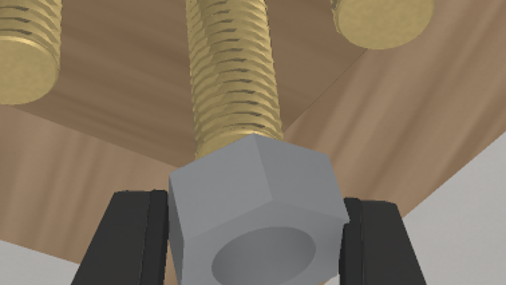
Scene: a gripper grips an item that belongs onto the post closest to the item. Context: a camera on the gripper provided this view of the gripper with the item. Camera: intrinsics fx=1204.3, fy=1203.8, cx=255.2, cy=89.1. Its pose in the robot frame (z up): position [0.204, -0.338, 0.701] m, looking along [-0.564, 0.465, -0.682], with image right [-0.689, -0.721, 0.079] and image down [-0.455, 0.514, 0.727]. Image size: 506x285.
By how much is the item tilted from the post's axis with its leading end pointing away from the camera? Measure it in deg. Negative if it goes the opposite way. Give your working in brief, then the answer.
If it were straight, the item would be seen about 52° from end-on
It's seen about 53° from end-on
Its tail end leans 53 - 52 = 1° further from the camera, so its leading end points nearer to the camera
So: -1
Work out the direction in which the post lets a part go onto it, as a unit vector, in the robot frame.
[0.00, 0.00, -1.00]
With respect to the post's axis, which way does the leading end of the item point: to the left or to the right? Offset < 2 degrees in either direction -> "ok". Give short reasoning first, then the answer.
Leading end at (245, 191)
10 mm back along its center line: (263, 257)
If it were straight, that would be at (251, 258)
The difference has a component of 11.7 px to the right
At about 8.62 px/mm, that's 11.7 / 8.62 = 1.4 mm
Its tail end leans asin(1.4 / 10) = 8° that way, so its leading end points to the left
So: Left
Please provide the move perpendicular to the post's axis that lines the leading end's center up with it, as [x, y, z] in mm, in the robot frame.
[-3.5, 3.4, 0.0]
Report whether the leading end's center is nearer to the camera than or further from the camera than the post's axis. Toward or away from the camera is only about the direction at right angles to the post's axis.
Nearer
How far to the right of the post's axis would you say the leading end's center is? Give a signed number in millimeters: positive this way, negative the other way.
0.3
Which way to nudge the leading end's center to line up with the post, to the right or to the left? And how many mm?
Left, 0.3 mm
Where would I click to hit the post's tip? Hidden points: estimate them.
(240, 161)
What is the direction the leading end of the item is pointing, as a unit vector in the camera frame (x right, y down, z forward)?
[-0.21, -0.72, 0.66]
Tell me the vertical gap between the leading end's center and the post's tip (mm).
8.8 mm
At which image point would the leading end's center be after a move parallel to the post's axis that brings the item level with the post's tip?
(240, 136)
